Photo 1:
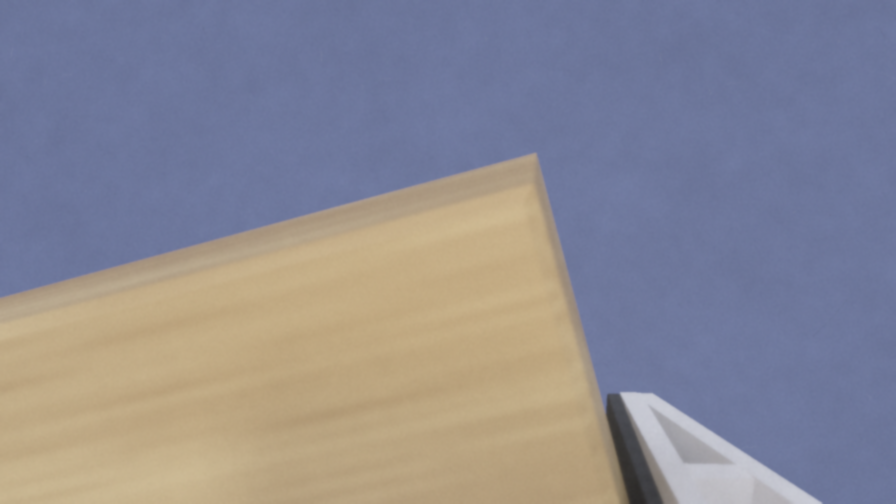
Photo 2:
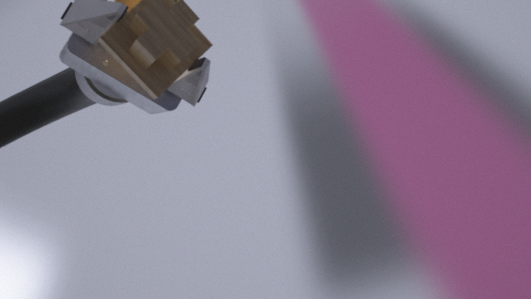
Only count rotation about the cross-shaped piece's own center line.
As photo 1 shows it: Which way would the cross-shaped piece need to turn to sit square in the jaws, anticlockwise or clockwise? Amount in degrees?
clockwise, 16 deg

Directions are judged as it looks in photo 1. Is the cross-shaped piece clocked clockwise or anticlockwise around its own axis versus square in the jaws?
anticlockwise

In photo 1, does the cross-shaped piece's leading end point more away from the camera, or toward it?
away
